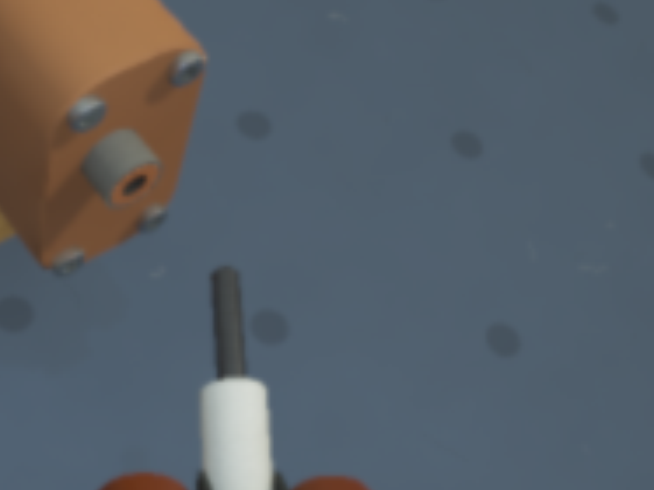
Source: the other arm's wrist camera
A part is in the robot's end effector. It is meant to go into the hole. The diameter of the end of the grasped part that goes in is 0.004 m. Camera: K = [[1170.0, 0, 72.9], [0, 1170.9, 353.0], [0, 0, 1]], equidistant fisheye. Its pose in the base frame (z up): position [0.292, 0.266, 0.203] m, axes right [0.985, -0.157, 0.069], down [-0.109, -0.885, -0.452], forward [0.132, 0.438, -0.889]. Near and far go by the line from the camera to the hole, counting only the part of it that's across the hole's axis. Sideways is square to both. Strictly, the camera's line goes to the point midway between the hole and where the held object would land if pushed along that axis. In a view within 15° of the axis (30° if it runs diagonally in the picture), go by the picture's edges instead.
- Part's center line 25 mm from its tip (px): x=235, y=442
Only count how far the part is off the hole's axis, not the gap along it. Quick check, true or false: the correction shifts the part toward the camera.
False
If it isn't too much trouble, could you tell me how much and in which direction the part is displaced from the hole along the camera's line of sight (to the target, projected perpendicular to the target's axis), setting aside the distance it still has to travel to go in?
2.2 mm toward the camera
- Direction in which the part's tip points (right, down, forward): [0.00, -0.91, 0.42]
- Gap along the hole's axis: 19.7 mm
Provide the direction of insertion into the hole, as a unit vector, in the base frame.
[-0.41, 0.91, 0.00]
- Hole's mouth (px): x=134, y=185
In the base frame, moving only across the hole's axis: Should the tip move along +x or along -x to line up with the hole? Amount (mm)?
-x, 1.0 mm
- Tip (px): x=224, y=271
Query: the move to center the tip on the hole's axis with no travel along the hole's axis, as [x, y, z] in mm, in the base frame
[-1.0, -0.4, -3.1]
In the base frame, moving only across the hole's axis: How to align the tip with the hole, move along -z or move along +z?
-z
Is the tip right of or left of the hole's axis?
Right
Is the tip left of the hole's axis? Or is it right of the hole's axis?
Right
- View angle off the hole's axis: 65°
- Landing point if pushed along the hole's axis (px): x=143, y=169
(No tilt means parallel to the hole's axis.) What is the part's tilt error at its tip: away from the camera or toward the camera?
The tip is off by 14° away from the camera.
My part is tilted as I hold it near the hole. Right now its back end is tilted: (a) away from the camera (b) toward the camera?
b
